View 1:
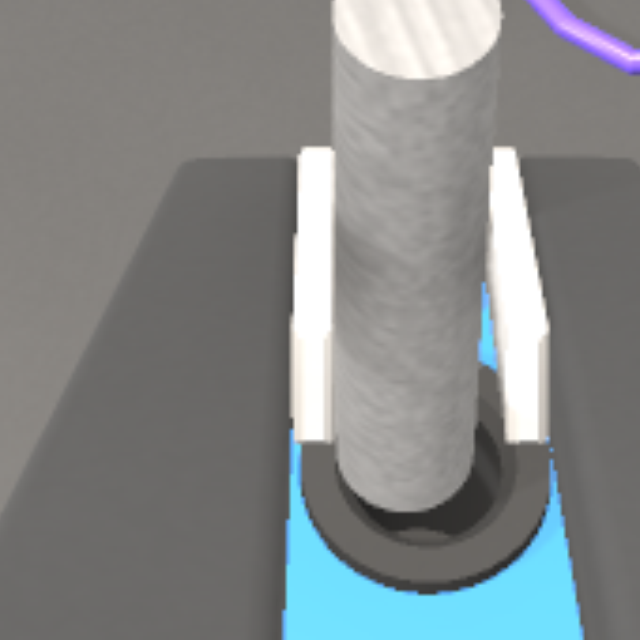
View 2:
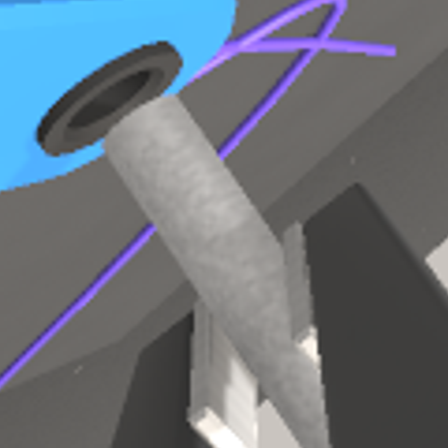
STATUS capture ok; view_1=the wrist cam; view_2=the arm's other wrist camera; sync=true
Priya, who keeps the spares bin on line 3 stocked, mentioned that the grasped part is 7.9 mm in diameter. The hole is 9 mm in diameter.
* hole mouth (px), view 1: (425, 460)
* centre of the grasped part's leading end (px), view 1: (404, 447)
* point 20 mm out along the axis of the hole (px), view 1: (433, 256)
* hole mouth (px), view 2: (114, 105)
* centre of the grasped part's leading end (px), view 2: (139, 122)
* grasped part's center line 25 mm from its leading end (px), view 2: (306, 367)
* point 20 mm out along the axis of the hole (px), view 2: (241, 293)
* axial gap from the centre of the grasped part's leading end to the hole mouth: 0.0030 m
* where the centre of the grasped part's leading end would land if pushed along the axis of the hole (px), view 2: (121, 95)
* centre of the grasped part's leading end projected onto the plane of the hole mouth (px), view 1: (404, 474)

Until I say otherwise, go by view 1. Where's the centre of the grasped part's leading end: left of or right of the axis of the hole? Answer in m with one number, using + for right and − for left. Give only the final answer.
-0.0012

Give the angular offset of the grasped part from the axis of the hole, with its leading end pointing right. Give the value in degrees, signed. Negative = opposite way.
0

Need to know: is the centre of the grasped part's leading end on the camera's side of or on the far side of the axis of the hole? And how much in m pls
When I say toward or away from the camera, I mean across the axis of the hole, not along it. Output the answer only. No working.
camera's side, 0.0010 m
